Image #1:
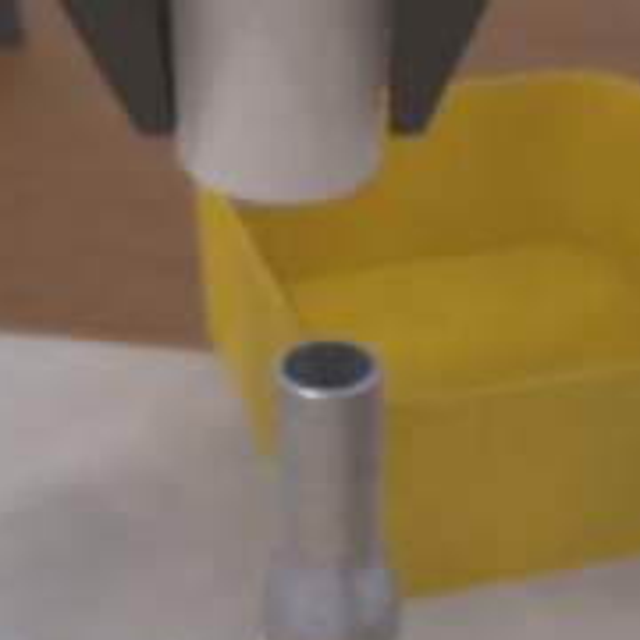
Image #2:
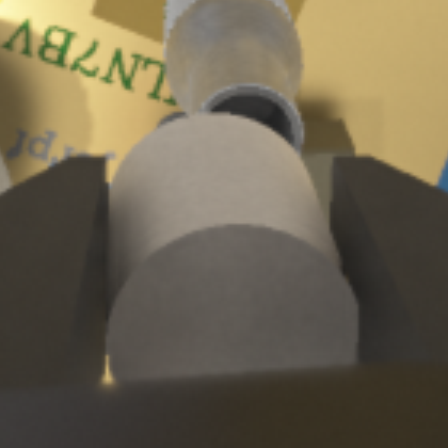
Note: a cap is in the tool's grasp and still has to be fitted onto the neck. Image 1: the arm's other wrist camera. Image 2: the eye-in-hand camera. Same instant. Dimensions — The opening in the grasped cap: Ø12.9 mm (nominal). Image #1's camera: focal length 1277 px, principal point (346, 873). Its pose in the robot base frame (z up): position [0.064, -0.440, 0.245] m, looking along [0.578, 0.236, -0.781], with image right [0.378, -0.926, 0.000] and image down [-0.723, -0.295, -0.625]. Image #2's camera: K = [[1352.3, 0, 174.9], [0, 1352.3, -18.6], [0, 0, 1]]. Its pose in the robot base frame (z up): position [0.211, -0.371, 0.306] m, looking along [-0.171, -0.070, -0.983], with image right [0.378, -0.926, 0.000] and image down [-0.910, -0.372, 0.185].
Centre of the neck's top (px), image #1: (327, 364)
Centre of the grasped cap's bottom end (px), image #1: (278, 153)
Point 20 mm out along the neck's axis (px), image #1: (324, 156)
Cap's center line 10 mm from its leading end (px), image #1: (278, 29)
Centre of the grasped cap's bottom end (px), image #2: (210, 210)
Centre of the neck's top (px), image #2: (247, 138)
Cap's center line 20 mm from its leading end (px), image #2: (231, 326)
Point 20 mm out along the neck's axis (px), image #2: (259, 208)
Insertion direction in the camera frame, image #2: [0.00, -0.18, 0.98]
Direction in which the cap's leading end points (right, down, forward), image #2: [-0.05, -0.25, 0.97]
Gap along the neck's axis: 20.3 mm
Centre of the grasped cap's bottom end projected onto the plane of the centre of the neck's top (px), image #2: (205, 139)
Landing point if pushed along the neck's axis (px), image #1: (286, 365)

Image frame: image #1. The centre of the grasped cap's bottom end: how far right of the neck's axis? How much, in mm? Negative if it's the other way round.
-4.2

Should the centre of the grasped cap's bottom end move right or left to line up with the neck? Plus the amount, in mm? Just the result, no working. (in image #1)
Right, 4.2 mm

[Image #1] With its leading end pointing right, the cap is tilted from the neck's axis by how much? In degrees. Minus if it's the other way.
-3

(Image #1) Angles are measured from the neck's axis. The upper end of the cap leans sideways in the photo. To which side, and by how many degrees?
Right, 3°
